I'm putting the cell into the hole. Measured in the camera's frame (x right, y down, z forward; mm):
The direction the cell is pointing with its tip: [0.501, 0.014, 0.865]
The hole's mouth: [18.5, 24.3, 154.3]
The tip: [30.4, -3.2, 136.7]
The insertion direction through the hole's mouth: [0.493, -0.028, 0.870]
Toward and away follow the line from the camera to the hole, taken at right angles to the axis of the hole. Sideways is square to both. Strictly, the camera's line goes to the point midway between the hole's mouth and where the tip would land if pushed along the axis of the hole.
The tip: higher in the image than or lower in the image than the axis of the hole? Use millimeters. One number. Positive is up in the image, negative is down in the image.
+21
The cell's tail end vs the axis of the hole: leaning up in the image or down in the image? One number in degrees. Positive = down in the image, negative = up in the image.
-2
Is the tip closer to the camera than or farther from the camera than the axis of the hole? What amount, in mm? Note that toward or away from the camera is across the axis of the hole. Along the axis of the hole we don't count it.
26 mm closer
